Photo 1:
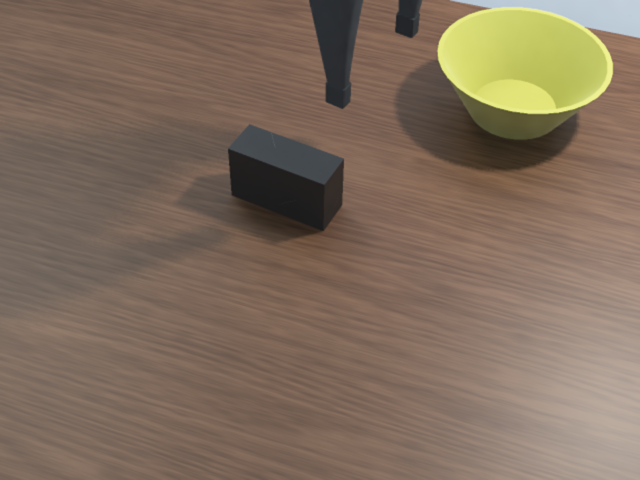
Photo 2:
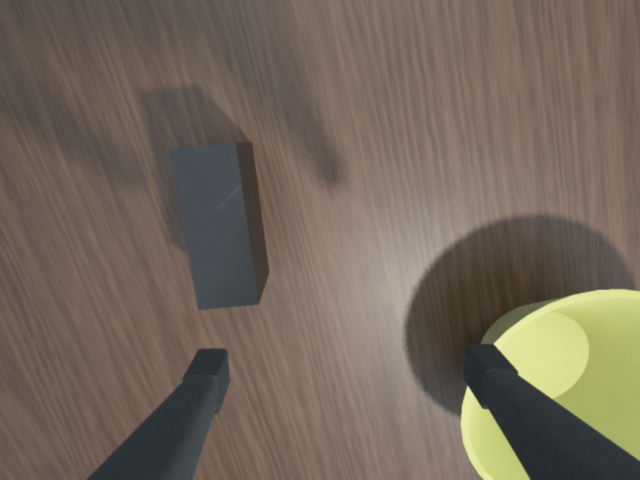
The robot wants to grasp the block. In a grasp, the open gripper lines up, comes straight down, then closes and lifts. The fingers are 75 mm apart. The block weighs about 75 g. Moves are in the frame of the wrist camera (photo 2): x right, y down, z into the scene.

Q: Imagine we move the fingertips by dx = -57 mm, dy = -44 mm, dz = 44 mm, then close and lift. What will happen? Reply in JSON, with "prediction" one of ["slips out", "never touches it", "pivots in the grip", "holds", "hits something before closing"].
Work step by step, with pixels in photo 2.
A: Open fingertips: (123, 230) and (295, 228)
Their height above the table: 39 mm
Way in: clear.
The fingers overlap it by 4 mm from their tips.
Width at the pads: 27 mm
Once gripped, the pads press on it head-on.
Weight: about 75 g
Center of mass: (227, 220), 1 mm horizontally from the middle of where it's gripped
The pads can hold that.
Answer: {"prediction": "holds"}

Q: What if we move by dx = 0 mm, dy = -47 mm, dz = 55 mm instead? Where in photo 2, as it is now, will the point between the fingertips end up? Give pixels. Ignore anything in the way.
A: (338, 224)

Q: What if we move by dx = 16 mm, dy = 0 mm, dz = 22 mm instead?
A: (385, 344)
